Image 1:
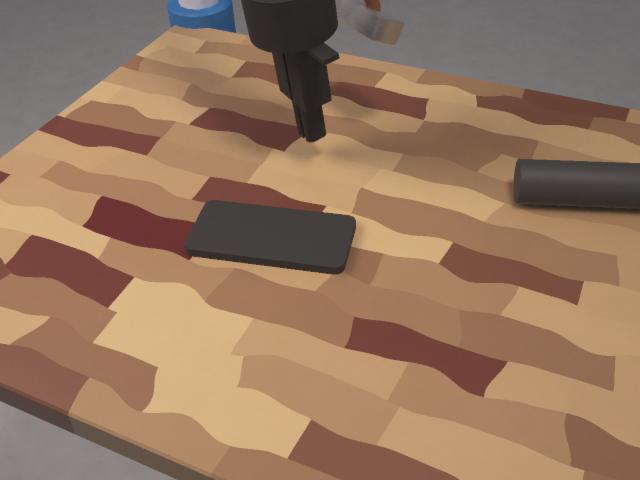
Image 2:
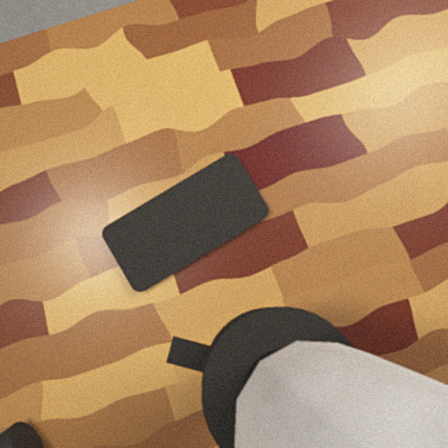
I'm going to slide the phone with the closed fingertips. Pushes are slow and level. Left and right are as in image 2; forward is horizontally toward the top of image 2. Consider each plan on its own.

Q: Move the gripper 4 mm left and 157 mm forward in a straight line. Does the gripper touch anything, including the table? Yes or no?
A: No

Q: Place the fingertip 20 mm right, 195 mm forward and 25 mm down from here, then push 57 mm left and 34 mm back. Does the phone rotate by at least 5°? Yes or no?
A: Yes

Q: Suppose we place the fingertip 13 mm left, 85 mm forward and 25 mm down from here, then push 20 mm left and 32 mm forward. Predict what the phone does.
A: It slides, and turns counterclockwise by about 20° (seen from above).

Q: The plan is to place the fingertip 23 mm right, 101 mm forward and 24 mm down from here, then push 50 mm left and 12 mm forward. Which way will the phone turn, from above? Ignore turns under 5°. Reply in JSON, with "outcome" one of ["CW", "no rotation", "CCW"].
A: {"outcome": "CCW"}

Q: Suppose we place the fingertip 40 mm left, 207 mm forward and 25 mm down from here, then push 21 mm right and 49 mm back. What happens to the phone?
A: It slides, and turns clockwise by about 20° (seen from above).

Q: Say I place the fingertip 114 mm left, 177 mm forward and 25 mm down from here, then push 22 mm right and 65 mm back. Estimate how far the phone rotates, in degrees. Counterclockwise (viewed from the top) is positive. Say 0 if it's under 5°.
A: 24
